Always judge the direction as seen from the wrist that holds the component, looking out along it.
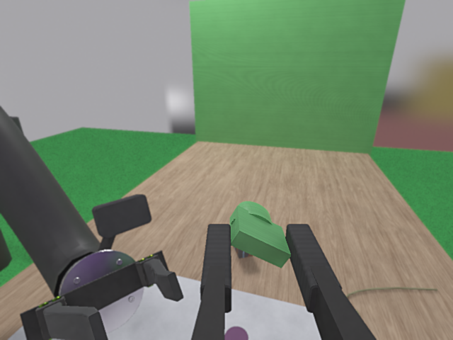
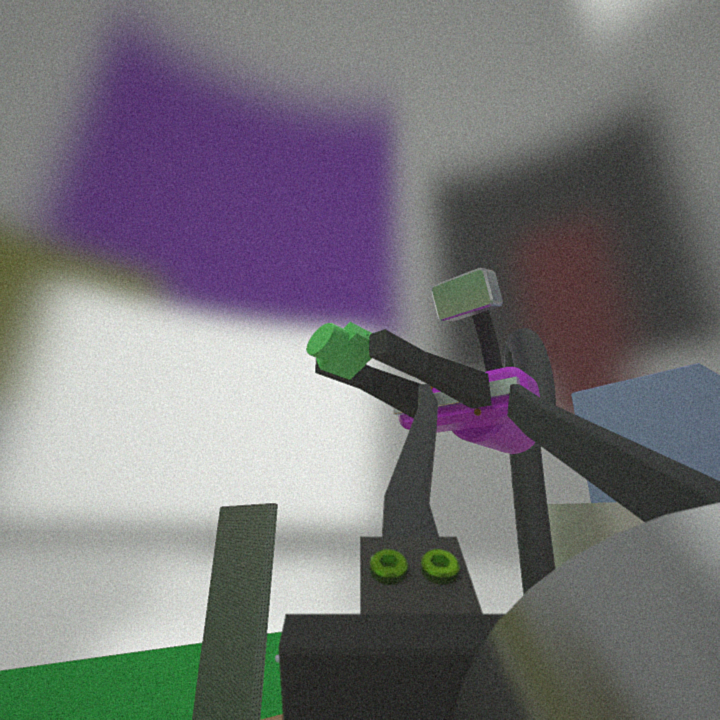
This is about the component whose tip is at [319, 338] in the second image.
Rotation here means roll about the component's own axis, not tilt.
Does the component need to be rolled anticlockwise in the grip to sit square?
Yes
